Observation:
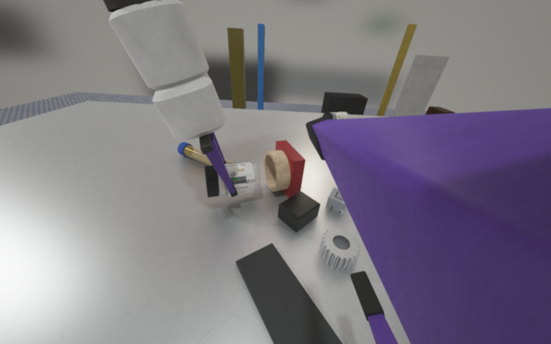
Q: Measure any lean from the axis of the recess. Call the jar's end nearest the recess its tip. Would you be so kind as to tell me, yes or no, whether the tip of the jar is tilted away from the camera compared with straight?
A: Yes
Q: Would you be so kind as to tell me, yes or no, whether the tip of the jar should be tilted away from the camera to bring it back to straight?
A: No
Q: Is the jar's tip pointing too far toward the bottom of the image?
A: Yes
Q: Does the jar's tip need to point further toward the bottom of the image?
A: No
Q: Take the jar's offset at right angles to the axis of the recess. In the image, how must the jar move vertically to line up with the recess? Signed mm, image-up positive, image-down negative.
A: +3.1 mm
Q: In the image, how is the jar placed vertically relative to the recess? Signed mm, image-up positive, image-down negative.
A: -3.1 mm
